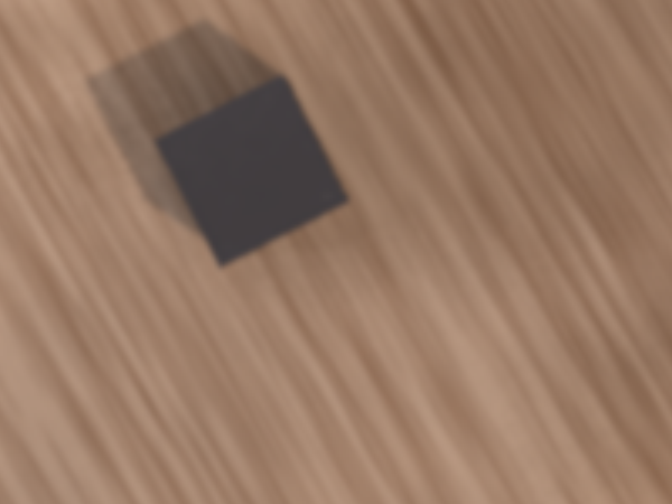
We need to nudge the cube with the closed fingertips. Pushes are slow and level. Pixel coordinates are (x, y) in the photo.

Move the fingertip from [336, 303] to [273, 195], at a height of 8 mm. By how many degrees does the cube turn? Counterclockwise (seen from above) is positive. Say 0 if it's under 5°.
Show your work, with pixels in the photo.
In the photo, it goes mostly up.
The center of mass is at [255, 169].
The push's line passes through the center of mass.
Pushing up, through the center of mass, slides it with almost no turn.
Answer: 0
